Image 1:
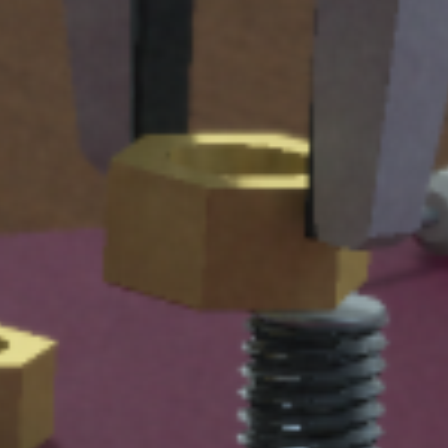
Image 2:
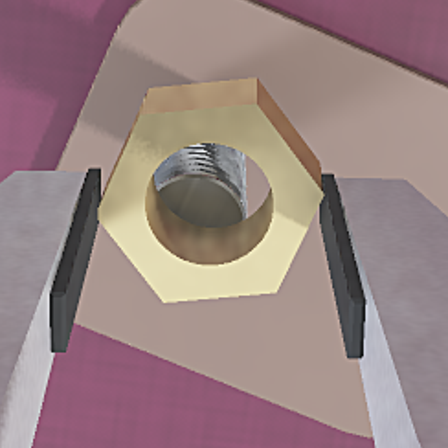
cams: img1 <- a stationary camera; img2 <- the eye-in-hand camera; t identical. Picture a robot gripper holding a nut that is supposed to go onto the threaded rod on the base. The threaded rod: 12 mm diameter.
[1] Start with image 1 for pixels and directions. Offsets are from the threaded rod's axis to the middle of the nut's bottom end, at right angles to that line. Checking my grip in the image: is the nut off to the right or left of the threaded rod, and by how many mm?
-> Left, 7 mm
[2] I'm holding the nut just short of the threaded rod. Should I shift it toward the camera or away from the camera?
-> I should shift it away from the camera.
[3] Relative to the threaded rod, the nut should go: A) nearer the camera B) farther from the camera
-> B
